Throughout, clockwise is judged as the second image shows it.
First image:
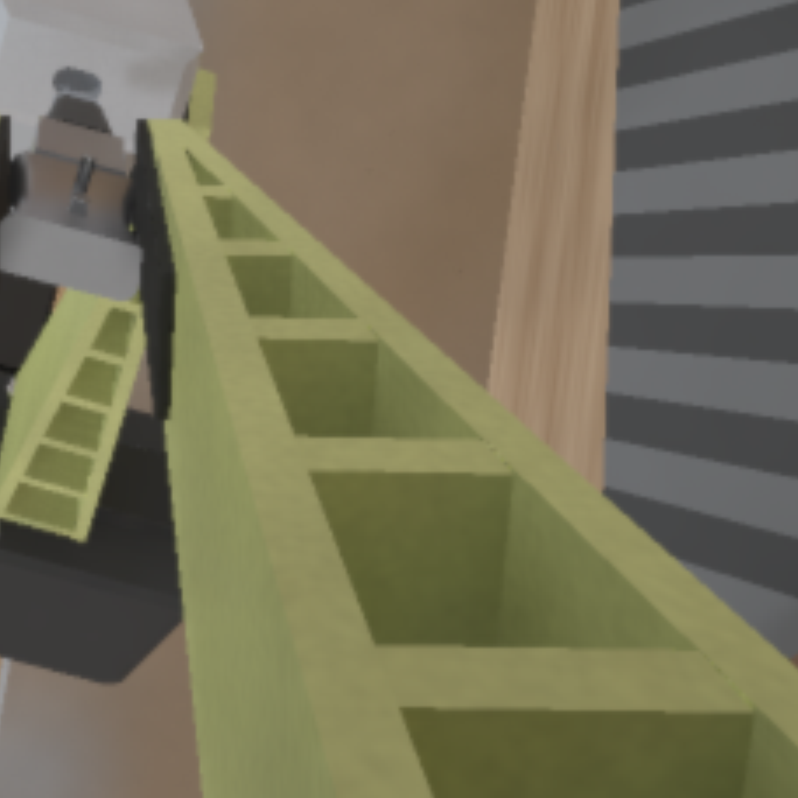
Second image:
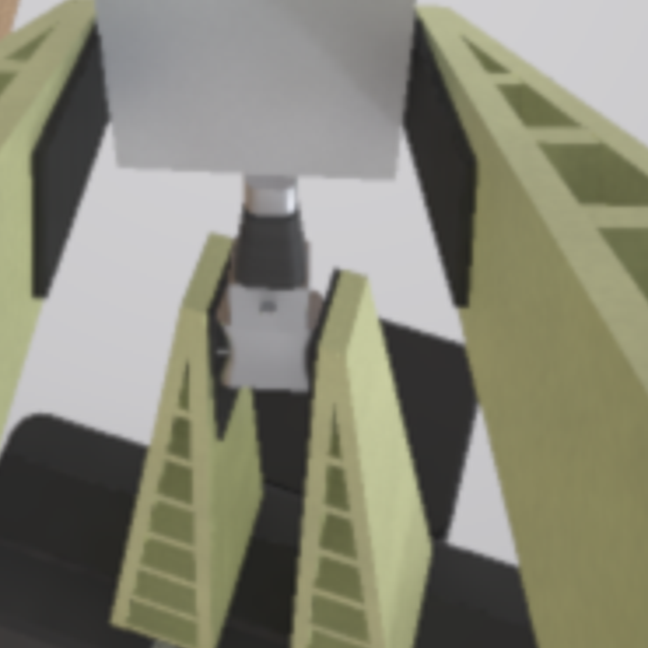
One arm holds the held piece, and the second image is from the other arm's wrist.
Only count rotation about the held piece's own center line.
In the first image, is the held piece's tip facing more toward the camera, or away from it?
away
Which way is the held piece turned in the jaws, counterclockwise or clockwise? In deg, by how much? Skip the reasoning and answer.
14 degrees counterclockwise
